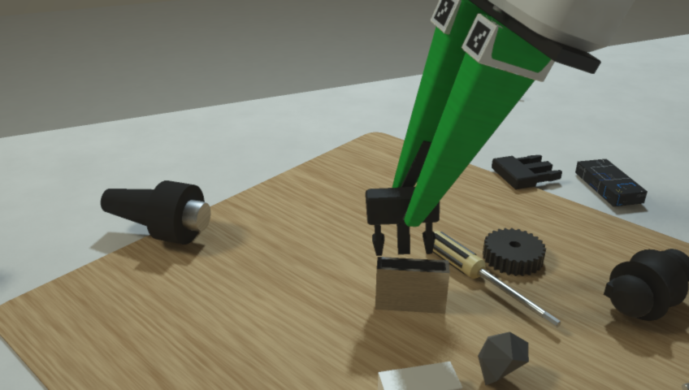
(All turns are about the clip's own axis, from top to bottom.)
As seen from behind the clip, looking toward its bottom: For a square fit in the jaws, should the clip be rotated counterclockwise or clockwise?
counterclockwise
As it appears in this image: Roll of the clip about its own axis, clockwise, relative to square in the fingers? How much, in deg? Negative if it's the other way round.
18
